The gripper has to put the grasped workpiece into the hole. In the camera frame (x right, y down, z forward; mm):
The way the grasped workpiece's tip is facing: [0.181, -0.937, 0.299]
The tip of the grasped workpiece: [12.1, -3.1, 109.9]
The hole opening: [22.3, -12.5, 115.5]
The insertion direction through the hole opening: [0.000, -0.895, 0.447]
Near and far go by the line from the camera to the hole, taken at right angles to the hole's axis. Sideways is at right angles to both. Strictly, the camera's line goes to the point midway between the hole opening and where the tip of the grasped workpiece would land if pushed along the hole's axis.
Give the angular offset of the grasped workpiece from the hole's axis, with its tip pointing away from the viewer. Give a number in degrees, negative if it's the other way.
-7
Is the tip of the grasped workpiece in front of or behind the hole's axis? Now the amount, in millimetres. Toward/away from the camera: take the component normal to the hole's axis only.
In front, 2.5 mm
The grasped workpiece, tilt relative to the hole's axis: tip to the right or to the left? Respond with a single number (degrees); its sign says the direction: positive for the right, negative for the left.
12
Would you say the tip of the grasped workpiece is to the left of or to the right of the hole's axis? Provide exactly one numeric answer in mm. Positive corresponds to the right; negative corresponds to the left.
-9.8
